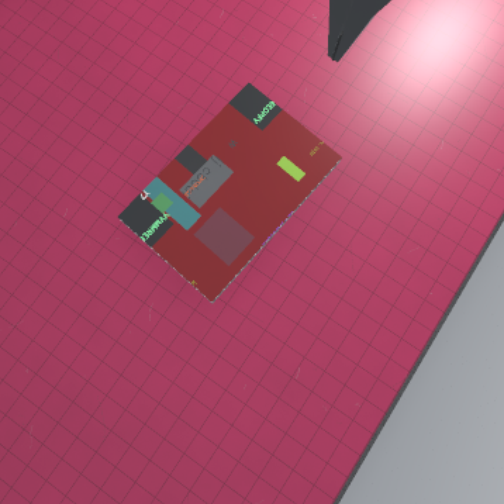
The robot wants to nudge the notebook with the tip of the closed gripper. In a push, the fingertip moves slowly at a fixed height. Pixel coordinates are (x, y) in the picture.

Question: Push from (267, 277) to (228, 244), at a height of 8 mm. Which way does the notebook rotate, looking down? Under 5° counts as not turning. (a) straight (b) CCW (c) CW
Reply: c
